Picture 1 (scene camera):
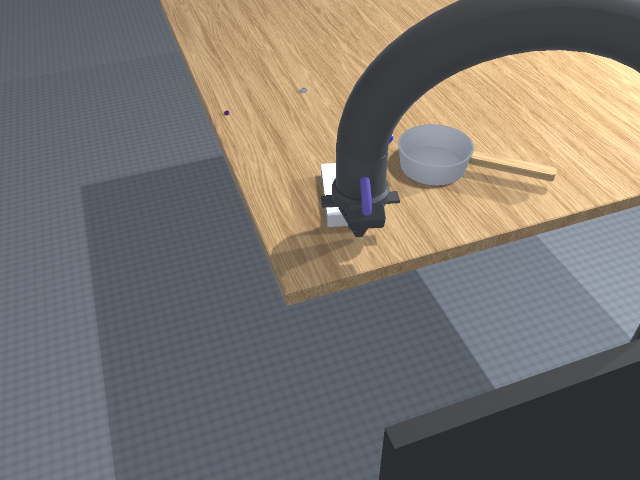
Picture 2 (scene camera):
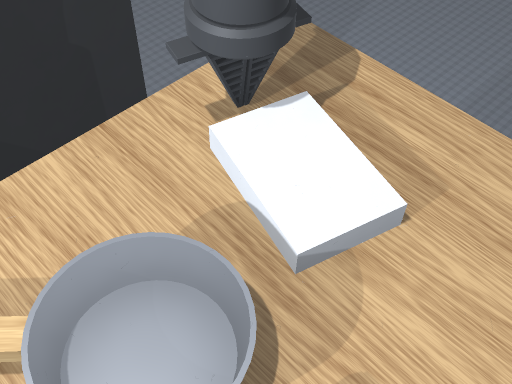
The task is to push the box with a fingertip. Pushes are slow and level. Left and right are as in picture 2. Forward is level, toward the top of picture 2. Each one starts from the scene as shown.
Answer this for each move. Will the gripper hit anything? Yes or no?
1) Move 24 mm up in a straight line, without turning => No
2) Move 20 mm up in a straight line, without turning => No
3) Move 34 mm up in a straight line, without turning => No
